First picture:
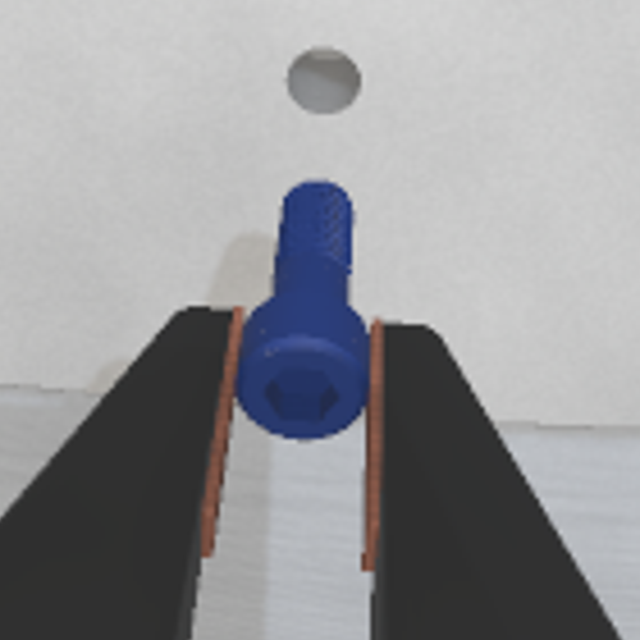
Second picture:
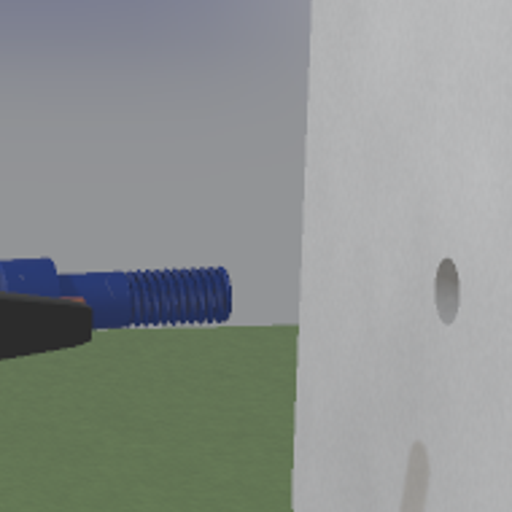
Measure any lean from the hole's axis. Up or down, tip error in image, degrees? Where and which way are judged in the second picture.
Up 3°

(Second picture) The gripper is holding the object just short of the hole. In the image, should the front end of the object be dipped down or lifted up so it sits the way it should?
down

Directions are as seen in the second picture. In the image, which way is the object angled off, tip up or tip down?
Tip up
